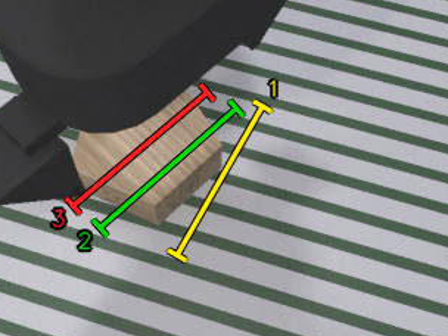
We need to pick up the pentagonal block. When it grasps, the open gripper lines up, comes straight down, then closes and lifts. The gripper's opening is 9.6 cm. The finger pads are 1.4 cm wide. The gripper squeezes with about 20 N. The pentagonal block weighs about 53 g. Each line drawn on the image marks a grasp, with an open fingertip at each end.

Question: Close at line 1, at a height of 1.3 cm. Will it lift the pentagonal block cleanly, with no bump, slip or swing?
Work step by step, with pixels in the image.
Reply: Open fingertips: (177, 255) and (262, 106)
Way in: clear.
The fingers overlap it by 1.1 cm from their tips.
They meet a corner or a slope.
That's too steep for friction to hold.
Answer: No.
